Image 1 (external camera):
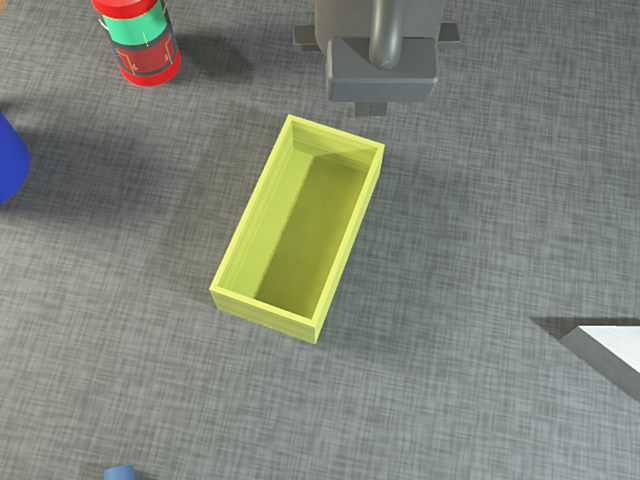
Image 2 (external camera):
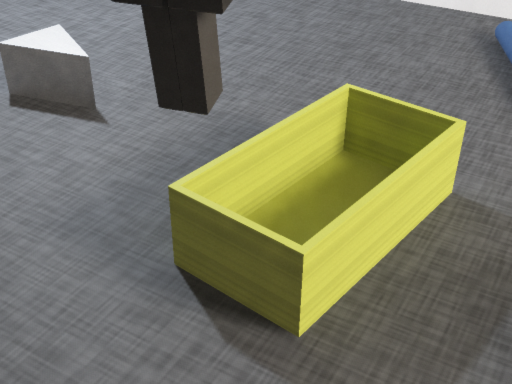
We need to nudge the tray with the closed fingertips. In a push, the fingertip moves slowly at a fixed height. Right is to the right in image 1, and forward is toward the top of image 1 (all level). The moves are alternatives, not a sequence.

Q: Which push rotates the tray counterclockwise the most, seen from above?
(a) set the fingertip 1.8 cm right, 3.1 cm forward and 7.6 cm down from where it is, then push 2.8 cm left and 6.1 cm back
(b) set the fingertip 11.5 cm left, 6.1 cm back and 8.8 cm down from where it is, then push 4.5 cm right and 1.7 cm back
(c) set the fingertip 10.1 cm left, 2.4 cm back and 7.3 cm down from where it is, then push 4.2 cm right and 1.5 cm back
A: (b)
